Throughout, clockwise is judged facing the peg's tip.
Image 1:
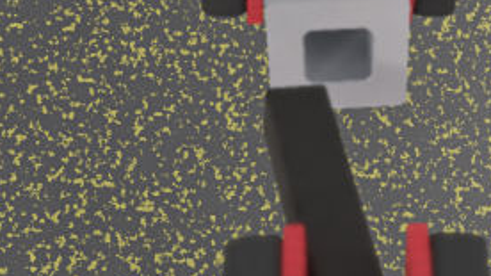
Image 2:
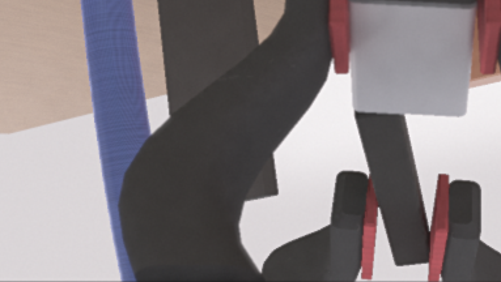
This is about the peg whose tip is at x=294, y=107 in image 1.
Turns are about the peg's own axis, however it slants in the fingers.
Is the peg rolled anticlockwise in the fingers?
yes
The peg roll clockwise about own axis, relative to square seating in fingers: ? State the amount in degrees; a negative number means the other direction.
-6
